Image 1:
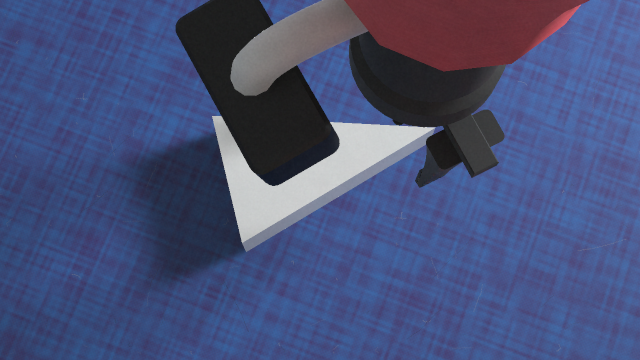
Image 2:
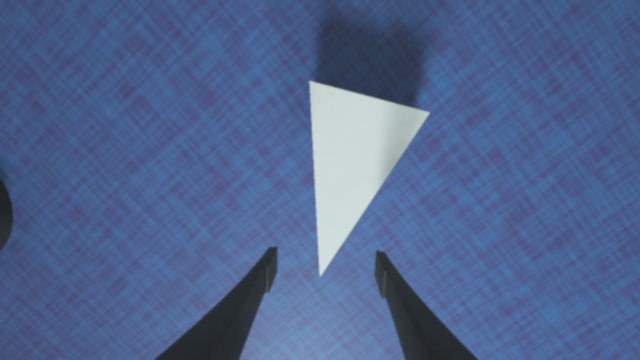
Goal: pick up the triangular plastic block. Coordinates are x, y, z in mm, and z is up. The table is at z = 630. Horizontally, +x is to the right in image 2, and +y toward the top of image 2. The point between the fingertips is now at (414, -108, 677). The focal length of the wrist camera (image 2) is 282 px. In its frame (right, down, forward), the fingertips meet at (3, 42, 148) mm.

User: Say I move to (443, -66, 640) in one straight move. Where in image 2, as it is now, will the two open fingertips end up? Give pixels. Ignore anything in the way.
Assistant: (332, 171) and (414, 174)

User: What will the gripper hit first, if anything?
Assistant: The triangular plastic block
